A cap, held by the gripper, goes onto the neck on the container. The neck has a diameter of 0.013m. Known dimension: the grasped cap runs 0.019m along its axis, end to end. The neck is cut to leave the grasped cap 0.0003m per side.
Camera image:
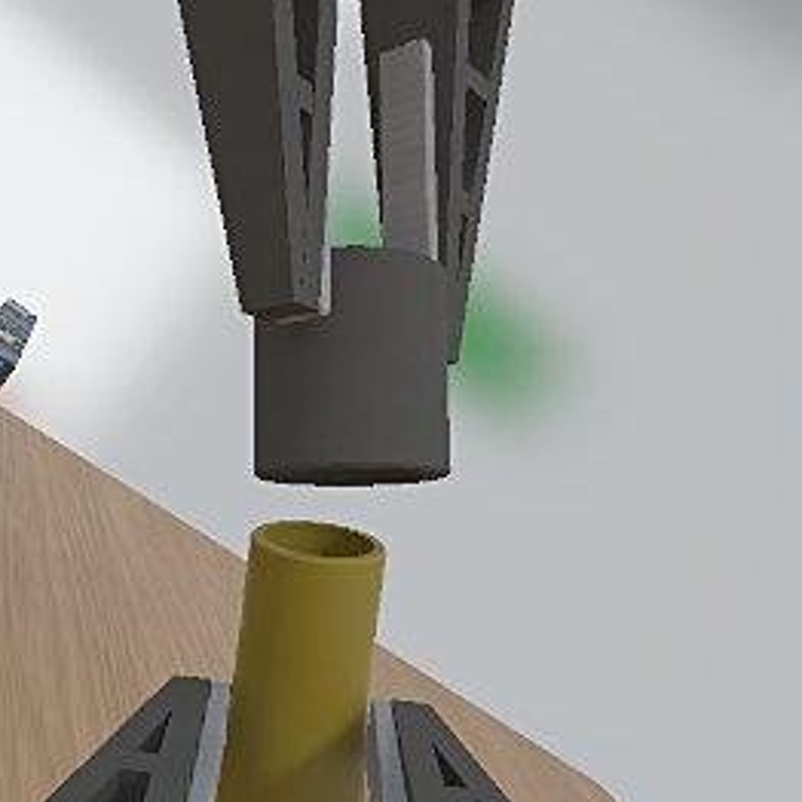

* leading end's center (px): (351, 477)
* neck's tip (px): (318, 539)
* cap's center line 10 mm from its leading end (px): (350, 372)
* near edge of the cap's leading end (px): (349, 466)
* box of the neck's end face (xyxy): [250, 519, 387, 561]
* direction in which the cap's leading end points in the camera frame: [0.00, 0.99, -0.17]
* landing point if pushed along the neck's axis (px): (343, 542)
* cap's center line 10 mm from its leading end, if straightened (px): (365, 371)
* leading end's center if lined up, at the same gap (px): (326, 474)
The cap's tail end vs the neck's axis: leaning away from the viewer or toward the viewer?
away
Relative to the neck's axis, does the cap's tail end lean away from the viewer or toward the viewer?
away
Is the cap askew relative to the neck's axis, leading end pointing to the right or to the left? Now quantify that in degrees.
7.8 deg right
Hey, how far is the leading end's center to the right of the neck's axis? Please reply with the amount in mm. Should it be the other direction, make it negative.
2
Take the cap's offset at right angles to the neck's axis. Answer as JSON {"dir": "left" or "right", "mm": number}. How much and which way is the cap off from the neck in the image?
{"dir": "right", "mm": 2}
